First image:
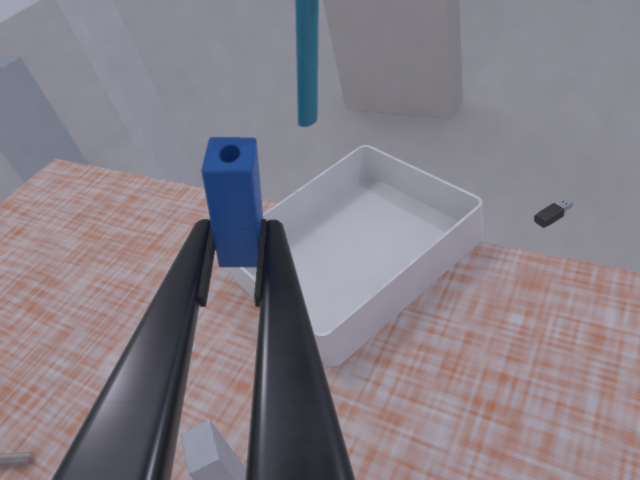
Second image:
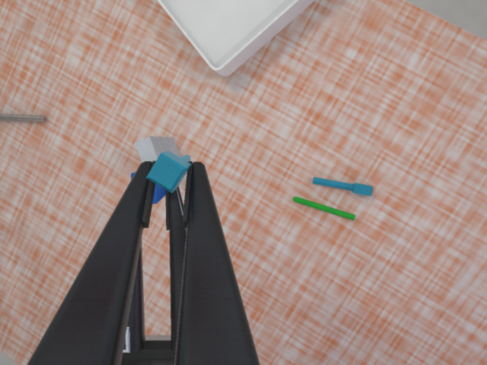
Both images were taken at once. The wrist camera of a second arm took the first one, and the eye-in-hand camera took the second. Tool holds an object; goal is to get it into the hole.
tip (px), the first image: [307, 120]
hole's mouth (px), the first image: [229, 153]
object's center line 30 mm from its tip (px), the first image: [307, 16]
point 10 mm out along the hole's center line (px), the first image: [225, 121]
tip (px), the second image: [185, 161]
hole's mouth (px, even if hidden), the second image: [144, 188]
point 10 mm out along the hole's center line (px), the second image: [140, 191]
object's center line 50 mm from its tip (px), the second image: [171, 169]
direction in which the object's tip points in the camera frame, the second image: [-0.04, -0.12, 0.99]
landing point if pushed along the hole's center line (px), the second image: [185, 161]
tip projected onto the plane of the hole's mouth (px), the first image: [307, 124]
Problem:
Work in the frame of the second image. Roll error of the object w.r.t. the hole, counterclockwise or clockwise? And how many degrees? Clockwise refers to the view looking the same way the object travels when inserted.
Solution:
clockwise, 30.8°
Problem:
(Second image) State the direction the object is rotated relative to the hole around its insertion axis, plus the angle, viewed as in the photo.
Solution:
clockwise, 30.8°
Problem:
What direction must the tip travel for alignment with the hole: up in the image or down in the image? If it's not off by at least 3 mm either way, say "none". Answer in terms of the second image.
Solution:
down
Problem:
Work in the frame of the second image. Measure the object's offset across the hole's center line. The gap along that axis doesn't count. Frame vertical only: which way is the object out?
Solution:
Toward the top
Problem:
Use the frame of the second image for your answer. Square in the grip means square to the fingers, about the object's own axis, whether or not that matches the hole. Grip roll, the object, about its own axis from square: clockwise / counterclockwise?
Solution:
clockwise
